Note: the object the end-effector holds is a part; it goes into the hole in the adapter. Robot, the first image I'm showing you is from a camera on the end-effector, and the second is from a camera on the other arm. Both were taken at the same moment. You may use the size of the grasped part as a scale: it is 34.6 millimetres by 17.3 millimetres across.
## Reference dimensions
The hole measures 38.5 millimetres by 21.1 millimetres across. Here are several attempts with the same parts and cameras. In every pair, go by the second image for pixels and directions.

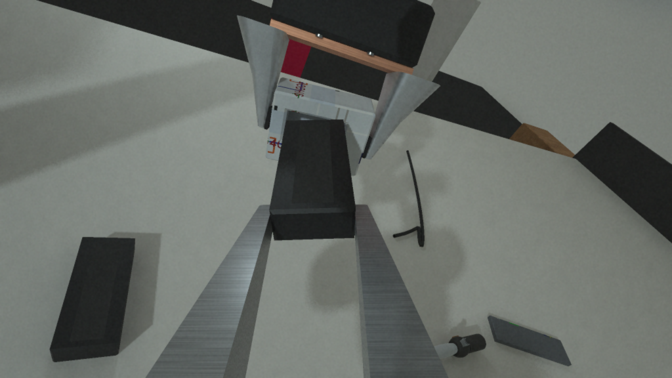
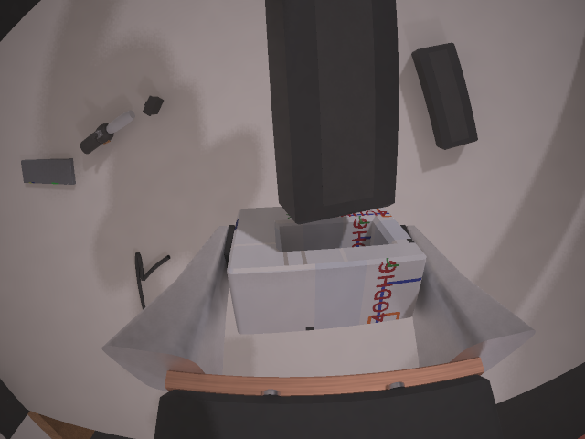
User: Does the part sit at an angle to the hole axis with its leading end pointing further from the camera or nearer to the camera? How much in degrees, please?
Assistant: Further, 1 deg
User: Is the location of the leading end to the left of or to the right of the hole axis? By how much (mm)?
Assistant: Right, 1.1 mm
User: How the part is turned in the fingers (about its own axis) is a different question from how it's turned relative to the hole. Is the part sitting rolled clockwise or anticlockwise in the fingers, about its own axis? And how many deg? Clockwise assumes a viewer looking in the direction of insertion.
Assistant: 0 deg
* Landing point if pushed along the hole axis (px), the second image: [335, 240]
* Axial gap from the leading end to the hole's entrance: 12.7 mm

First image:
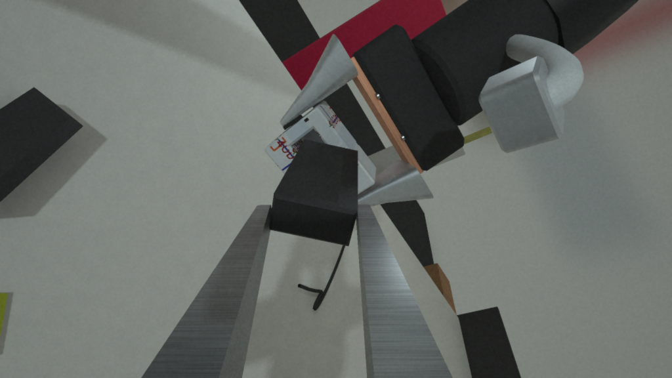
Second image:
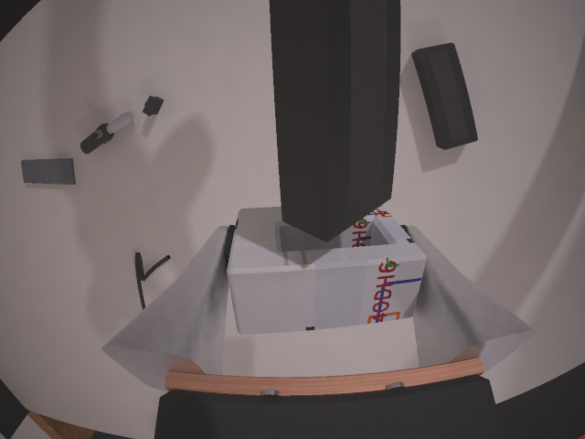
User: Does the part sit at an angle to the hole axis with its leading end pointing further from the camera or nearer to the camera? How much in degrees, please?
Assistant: Further, 5 deg
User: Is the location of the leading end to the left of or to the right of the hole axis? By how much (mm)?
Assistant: Right, 2.6 mm
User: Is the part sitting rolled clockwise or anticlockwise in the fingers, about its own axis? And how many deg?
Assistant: Clockwise, 12 deg
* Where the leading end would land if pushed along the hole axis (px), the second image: [339, 247]
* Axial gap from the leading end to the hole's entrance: 12.6 mm
